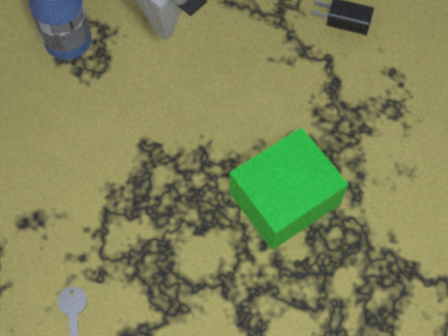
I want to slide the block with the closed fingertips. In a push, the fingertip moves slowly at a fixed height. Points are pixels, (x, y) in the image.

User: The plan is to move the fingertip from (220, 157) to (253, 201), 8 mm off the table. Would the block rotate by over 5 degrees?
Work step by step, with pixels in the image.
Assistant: In the image, it goes mostly down.
The center of mass is at (286, 188). Projected to the push's height, it's at (285, 195).
The push's line passes left of the center of mass.
Pushing down, left of the center of mass, turns it counterclockwise.
Answer: Yes
